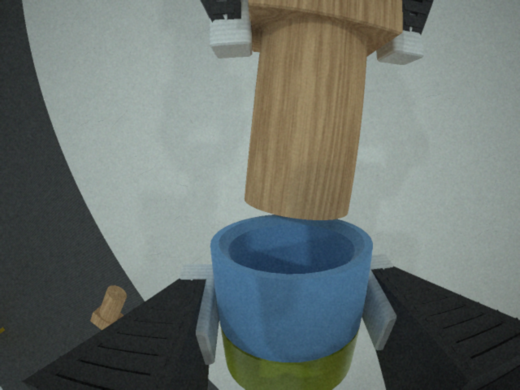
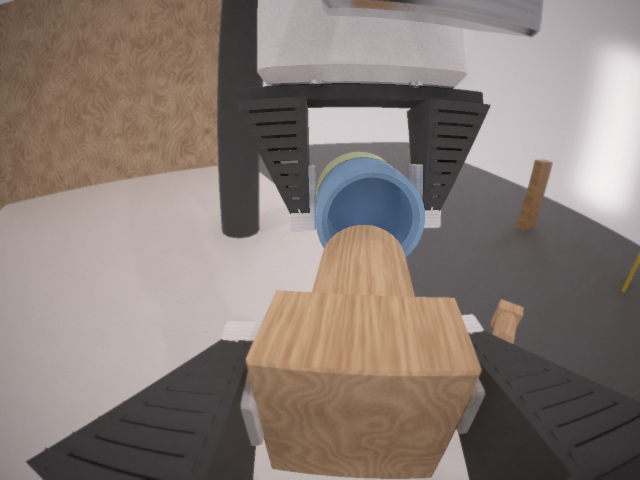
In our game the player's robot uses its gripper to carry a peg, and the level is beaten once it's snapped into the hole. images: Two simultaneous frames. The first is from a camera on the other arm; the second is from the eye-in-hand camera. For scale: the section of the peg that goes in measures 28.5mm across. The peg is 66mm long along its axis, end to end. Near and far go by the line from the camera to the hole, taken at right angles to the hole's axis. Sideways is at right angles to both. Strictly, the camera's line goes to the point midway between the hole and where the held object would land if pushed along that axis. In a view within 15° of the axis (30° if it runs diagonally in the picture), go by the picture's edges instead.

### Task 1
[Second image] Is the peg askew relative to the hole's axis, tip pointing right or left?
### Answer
Right
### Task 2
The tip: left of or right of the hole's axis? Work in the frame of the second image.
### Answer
Left
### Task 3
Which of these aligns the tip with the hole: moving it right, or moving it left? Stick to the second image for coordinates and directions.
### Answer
Right
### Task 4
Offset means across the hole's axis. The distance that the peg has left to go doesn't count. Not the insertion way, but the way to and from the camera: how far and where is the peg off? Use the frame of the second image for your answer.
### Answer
12 mm too far from the camera
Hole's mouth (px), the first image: (291, 237)
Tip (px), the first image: (296, 203)
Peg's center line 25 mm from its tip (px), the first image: (307, 111)
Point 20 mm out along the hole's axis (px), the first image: (291, 149)
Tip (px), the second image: (363, 264)
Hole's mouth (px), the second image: (371, 222)
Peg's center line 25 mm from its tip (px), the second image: (362, 307)
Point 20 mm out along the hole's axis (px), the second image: (382, 246)
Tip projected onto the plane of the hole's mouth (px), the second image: (361, 259)
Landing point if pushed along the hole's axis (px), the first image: (296, 218)
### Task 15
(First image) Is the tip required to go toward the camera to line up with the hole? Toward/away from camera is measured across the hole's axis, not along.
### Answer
Yes
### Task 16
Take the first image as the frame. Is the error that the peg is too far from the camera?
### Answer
Yes
